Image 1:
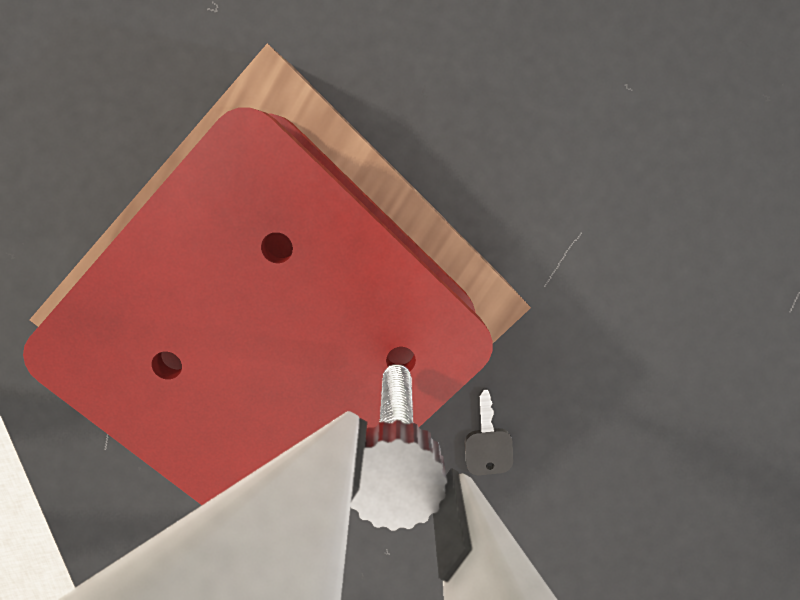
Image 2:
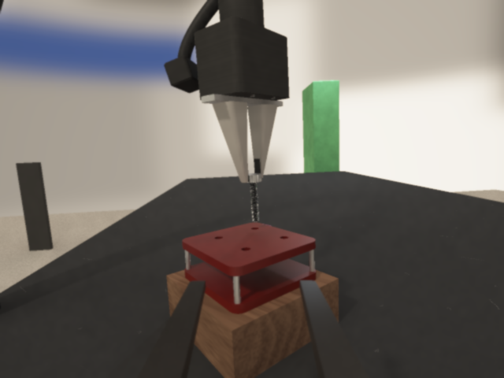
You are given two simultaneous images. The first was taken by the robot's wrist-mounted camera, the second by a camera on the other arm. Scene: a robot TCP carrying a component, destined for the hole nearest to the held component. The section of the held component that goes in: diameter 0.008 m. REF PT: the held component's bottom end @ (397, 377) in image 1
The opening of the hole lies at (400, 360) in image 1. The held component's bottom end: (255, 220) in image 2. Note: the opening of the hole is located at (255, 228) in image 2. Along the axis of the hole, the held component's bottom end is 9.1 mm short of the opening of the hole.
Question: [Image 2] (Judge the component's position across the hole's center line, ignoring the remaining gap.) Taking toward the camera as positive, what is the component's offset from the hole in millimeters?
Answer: 1.6 mm
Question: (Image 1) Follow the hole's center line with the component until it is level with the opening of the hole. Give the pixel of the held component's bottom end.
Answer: (396, 364)
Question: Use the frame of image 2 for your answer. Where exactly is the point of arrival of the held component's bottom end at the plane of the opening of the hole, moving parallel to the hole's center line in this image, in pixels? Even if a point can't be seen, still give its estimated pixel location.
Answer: (256, 228)
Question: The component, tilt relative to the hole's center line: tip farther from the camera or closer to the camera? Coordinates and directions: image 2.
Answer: Farther
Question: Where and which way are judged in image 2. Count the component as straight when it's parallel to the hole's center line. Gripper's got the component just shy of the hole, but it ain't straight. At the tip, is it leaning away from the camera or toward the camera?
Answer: Away
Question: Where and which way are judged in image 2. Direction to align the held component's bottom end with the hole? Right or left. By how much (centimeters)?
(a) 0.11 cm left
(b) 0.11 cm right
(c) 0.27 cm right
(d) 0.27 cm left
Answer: a
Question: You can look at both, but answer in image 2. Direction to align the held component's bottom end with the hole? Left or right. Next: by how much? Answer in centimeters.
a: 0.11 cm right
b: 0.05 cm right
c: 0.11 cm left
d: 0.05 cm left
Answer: c
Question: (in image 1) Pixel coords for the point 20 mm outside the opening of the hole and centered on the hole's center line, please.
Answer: (403, 389)
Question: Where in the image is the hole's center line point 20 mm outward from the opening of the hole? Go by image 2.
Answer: (254, 211)
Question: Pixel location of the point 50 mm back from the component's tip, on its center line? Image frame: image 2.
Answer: (252, 176)
